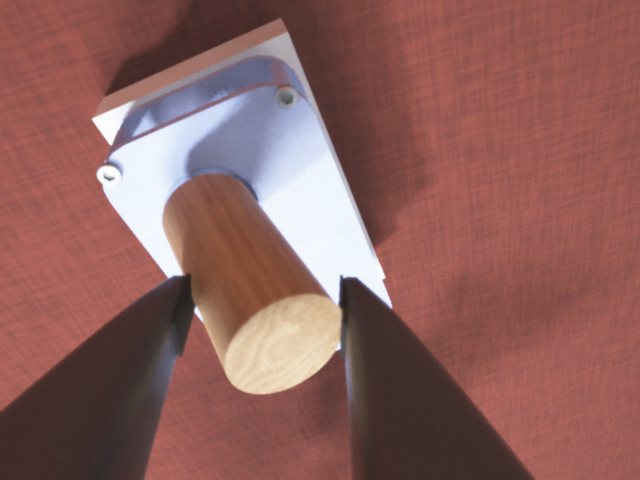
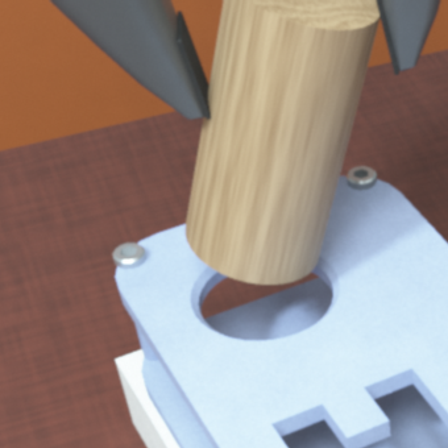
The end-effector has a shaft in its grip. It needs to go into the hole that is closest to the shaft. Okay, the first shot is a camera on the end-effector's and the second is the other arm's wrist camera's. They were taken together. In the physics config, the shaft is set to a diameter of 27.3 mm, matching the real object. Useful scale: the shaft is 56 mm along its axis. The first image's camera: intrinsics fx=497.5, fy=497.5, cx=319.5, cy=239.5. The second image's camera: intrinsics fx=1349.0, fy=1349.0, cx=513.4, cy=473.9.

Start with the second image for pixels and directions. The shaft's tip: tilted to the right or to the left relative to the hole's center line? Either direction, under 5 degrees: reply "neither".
Left

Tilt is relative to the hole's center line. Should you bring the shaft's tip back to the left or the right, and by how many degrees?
The right, 17°

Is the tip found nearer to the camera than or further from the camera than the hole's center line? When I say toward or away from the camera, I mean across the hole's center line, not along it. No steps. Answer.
Further

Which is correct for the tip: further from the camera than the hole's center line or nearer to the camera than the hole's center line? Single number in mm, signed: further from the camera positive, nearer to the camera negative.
4.4
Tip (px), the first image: [209, 215]
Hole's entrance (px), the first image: [214, 210]
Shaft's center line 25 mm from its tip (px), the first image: [238, 263]
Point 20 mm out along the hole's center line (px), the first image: [214, 248]
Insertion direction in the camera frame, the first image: [-0.17, -0.57, 0.80]
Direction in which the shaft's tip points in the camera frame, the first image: [-0.45, -0.52, 0.72]
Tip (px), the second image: [253, 241]
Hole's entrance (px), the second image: [265, 291]
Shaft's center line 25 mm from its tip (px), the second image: [275, 137]
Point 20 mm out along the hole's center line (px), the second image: [252, 212]
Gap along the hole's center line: 9.7 mm
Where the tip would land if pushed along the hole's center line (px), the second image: [259, 278]
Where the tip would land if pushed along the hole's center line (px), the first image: [209, 199]
